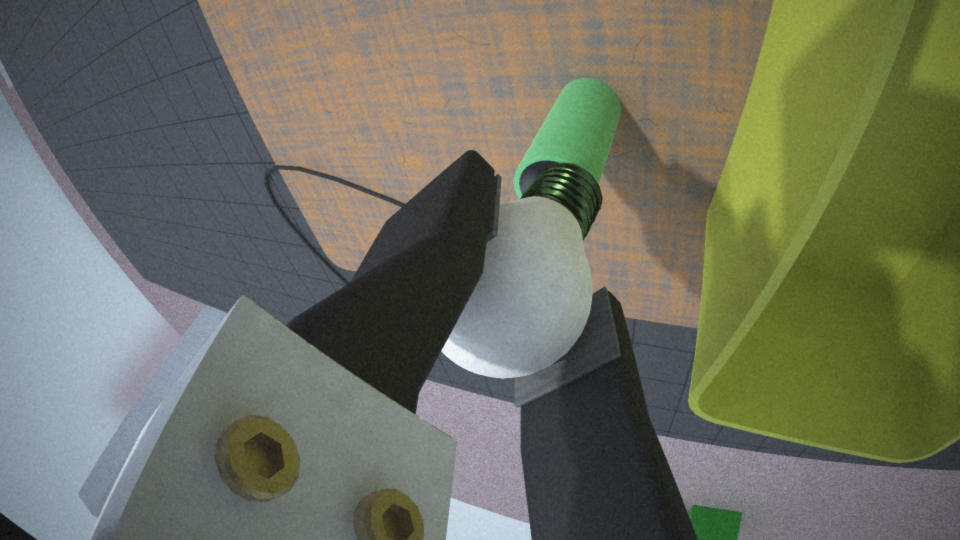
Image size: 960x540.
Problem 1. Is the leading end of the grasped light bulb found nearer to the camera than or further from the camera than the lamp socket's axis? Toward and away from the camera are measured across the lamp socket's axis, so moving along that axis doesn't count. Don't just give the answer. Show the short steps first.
Leading end at (569, 192), lamp socket at (552, 190)
Gap along the axis ≈ 1.3 mm
Pushed straight in, it lands at (570, 189)
Its miss has a component of 7.9 px nearer to the camera
Scale that way ≈ 3.12 px/mm
Offset = 7.9 / 3.12 = 2.5 mm
Answer: nearer
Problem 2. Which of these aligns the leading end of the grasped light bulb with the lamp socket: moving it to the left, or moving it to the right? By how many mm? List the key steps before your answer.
Leading end at (569, 192), lamp socket at (552, 190)
Gap along the axis ≈ 1.3 mm
Pushed straight in, it lands at (570, 189)
Its miss has a component of 16.2 px to the right
Scale that way ≈ 4.11 px/mm
Offset = 16.2 / 4.11 = 3.9 mm
Answer: left, 3.9 mm
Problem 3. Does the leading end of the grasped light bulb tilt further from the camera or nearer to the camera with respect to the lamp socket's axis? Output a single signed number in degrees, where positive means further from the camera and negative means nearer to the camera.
5
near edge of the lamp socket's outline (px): (563, 164)
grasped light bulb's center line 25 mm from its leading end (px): (529, 253)
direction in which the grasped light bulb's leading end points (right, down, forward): [0.45, -0.60, 0.66]
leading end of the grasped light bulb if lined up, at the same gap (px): (551, 193)
